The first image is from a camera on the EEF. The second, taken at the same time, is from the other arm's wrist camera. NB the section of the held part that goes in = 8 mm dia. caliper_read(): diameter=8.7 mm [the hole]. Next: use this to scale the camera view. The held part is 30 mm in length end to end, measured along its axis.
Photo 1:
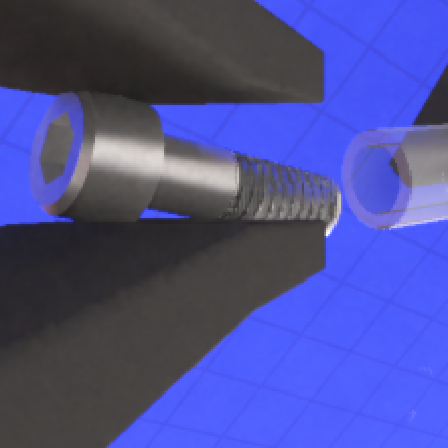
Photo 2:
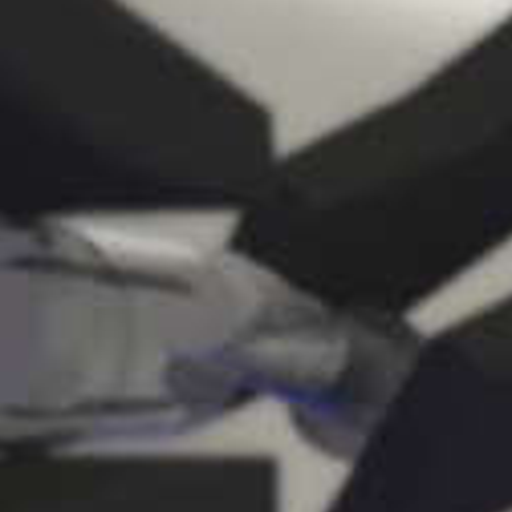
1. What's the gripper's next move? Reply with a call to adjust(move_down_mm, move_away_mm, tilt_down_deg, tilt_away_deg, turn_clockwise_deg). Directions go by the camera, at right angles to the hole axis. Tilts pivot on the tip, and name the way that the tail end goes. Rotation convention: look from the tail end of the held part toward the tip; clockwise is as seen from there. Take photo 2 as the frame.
adjust(2.9, -0.9, -13, 12, 0)

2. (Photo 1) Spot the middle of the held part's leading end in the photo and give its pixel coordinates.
(320, 208)

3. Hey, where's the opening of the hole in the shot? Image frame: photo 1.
(375, 179)

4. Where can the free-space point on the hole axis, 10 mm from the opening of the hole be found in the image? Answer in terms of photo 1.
(311, 187)

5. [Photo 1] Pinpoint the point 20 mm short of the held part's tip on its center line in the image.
(158, 171)

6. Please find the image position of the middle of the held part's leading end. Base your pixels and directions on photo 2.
(202, 302)

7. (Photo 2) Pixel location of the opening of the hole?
(150, 342)

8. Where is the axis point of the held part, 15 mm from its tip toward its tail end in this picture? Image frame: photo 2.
(308, 357)

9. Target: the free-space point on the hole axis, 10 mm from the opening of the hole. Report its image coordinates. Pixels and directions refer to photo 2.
(210, 345)

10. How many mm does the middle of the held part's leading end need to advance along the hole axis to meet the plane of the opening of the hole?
10.3 mm

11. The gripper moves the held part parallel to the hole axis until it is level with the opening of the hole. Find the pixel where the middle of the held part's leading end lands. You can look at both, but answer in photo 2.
(140, 295)

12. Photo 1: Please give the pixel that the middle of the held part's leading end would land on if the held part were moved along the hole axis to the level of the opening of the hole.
(386, 199)

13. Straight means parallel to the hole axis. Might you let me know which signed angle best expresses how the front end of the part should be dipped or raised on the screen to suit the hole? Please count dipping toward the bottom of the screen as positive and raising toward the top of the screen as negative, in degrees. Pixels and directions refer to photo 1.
-17°

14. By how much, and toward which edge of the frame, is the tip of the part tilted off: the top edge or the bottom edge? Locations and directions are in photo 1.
17° toward the bottom edge
